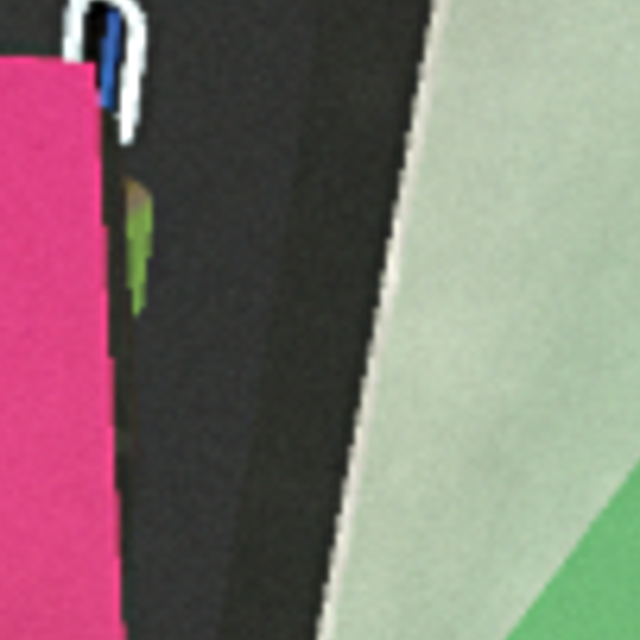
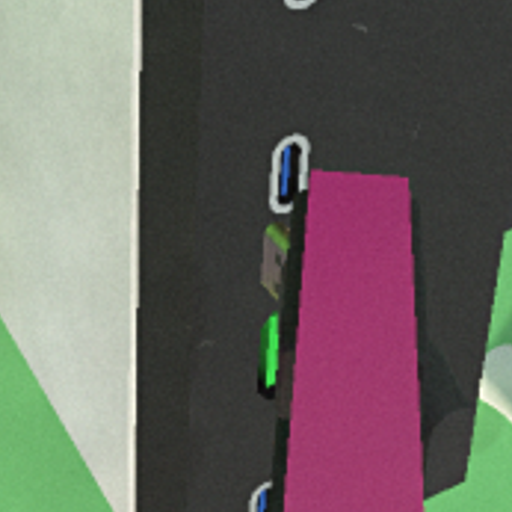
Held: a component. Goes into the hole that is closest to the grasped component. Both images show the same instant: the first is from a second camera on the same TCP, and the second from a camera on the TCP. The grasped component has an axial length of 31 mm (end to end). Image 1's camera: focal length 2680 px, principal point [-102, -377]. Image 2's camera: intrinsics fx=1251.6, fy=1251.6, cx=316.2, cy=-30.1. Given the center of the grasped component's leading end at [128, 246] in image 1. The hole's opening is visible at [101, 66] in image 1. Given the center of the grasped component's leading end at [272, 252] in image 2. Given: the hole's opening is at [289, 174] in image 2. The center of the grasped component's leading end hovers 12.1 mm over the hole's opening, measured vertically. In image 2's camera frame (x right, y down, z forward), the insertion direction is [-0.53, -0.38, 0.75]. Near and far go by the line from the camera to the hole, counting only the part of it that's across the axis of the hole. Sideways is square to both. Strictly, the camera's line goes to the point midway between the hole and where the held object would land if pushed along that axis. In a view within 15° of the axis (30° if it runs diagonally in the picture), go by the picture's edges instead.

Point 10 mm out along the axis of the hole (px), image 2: [335, 219]
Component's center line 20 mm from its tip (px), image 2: [377, 370]
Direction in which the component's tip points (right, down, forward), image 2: [-0.53, -0.38, 0.76]
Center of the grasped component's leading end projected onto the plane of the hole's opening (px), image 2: [217, 193]
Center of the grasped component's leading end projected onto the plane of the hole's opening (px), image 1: [251, 139]
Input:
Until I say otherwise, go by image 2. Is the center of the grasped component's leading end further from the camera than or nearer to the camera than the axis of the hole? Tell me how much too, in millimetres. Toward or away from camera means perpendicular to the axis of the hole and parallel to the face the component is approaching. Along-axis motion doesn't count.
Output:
6.0 mm nearer
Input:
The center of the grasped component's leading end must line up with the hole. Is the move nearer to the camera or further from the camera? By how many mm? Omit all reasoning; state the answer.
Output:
6.0 mm further
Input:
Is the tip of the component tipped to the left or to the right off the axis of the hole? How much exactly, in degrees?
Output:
0°
